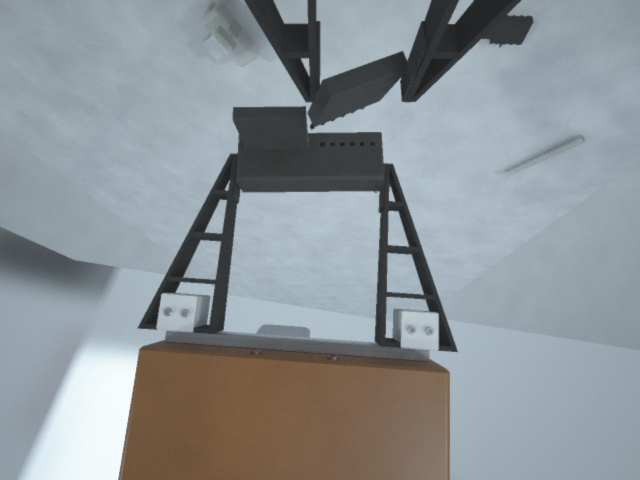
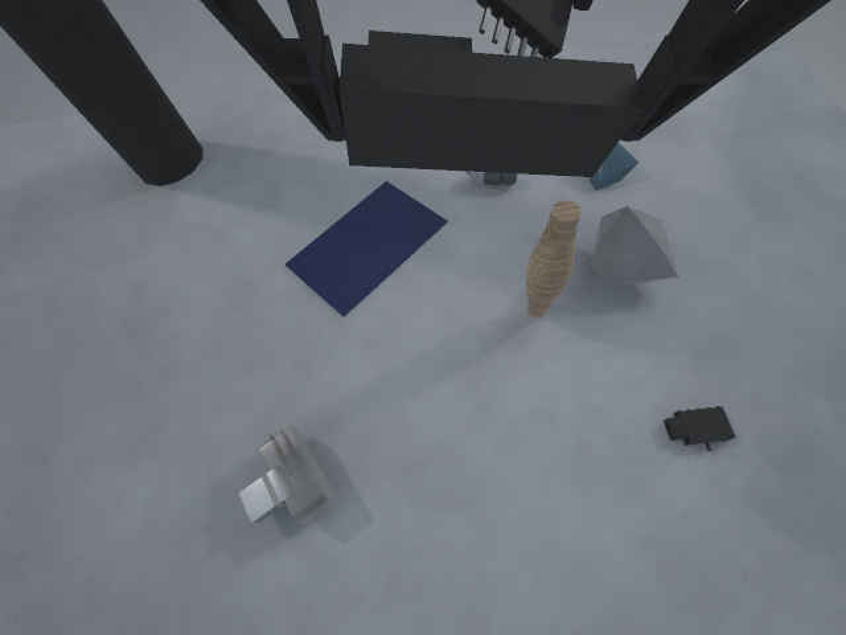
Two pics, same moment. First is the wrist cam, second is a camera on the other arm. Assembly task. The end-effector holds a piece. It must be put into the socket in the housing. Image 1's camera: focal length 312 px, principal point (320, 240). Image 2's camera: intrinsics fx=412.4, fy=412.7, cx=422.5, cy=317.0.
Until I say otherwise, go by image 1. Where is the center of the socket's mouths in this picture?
(347, 143)
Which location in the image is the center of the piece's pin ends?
(337, 117)
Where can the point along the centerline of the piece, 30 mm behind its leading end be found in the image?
(362, 81)
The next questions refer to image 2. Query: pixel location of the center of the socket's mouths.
(538, 113)
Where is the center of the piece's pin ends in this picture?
(513, 56)
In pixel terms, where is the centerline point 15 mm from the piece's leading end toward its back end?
(523, 14)
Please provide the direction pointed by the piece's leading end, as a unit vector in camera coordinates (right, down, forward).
[-0.25, 0.96, -0.13]
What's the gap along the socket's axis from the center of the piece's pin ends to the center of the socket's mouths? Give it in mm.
21.9 mm
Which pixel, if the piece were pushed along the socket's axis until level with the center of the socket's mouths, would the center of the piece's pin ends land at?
(518, 111)
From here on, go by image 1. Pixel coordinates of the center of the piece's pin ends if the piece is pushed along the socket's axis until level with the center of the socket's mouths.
(335, 144)
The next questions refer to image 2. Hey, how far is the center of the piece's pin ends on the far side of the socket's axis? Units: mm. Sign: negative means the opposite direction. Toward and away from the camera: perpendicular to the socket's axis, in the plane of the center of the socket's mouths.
-2.9
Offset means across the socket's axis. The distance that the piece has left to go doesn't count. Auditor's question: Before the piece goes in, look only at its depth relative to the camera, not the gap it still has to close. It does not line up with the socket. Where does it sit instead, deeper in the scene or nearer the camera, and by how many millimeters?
Nearer the camera, 2.9 mm
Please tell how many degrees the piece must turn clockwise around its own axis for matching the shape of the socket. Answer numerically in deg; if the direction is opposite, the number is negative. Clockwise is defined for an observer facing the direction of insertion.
27
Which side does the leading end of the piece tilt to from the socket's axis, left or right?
Left
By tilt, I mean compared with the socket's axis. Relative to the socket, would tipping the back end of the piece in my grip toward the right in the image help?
No
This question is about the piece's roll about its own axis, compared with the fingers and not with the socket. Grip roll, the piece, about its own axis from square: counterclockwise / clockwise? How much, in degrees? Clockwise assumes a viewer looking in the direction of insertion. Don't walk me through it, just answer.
Counterclockwise, 26°
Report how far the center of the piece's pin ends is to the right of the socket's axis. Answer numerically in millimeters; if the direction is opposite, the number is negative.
-5.5
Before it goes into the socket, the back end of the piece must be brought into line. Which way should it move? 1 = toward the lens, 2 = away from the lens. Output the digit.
2
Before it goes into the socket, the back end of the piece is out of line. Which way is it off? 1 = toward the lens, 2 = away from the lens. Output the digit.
1
